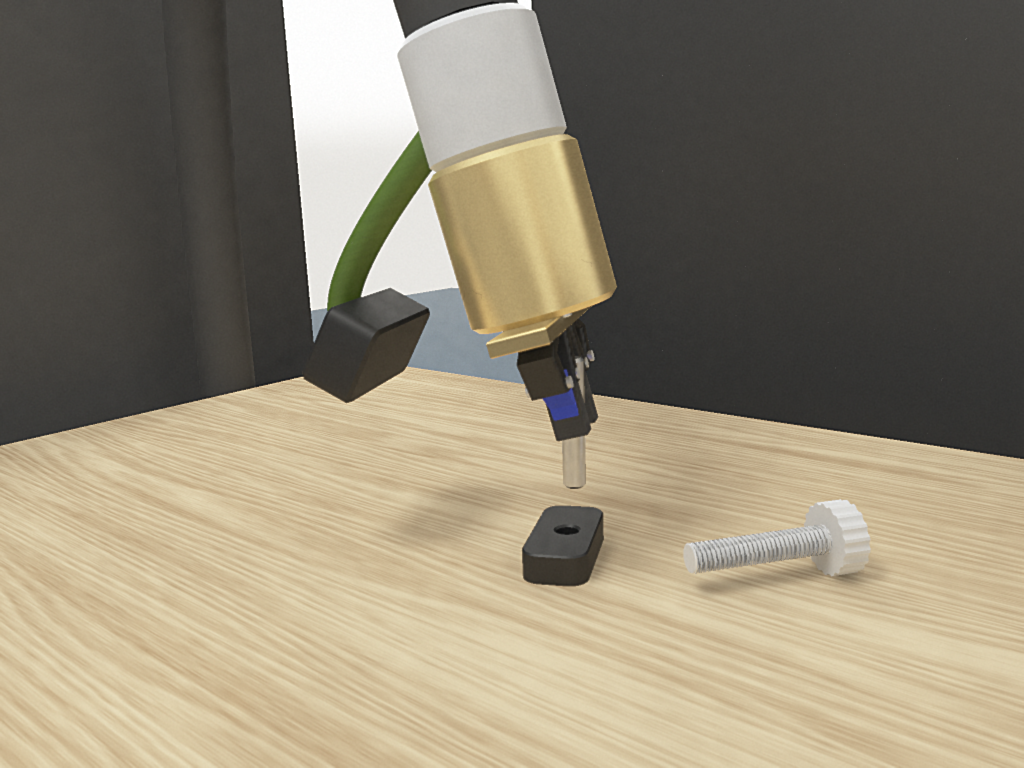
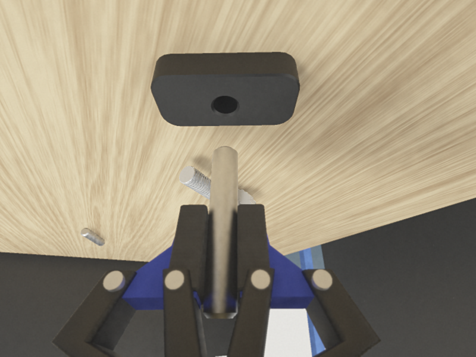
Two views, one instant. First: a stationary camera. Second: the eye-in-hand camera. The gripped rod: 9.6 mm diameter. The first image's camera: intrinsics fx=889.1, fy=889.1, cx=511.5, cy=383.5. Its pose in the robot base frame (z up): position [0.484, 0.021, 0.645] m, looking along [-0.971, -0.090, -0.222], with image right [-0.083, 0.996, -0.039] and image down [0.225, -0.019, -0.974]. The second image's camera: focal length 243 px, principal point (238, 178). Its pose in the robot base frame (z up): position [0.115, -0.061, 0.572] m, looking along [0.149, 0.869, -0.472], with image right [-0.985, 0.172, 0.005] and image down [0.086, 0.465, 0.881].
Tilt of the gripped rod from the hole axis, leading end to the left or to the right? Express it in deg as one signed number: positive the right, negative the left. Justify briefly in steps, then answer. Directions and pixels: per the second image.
Leading end at (225, 151)
50 mm back along its center line: (220, 298)
If it were straight, that would be at (222, 298)
The difference has a component of 1.7 px to the left
At about 3.56 px/mm, that's 1.7 / 3.56 = 0.5 mm
Its tail end leans asin(0.5 / 50) = 1° that way, so its leading end points to the right
=> 1
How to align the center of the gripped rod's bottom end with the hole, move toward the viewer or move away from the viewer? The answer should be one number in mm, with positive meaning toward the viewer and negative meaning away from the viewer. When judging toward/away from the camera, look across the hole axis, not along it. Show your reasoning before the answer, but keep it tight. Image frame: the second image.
The second image: leading end at (225, 151), hole at (225, 106)
The first image: leading end at (574, 486), hole at (567, 529)
Let g be the gap along the axis, d the offset away from the second image's camera, and s the offset to the right in the second image
s ≈ 0.5 mm
In the second image it looks 16.2 mm out along the axis: 0.71 g + 0.7 d = 16.2
In the first image it looks 17.7 mm out along the axis: 0.93 g - 0.1 d + 0.36 s = 17.7
Solving: g = 19.2 mm, d = 3.6 mm
=> 3.6
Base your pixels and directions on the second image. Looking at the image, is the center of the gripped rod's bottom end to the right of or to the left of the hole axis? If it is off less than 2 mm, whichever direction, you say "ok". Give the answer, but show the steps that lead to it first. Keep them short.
Leading end at (225, 151), hole at (225, 106)
Gap along the axis ≈ 19.3 mm
Pushed straight in, it lands at (226, 113)
Its miss has a component of 1.2 px to the right
Scale that way ≈ 2.45 px/mm
Offset = 1.2 / 2.45 = 0.5 mm
=> ok
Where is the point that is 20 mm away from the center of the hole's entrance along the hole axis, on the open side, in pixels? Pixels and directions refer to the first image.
(566, 484)
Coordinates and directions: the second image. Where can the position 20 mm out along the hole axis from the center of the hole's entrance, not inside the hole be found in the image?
(224, 147)
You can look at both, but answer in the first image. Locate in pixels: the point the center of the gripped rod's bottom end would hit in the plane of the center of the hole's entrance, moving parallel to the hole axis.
(575, 529)
